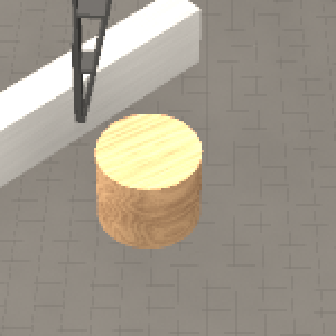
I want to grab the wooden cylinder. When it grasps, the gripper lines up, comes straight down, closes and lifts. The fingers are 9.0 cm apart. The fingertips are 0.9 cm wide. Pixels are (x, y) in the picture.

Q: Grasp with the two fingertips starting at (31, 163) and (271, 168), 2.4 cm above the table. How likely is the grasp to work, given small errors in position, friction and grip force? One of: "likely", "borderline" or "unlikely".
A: likely
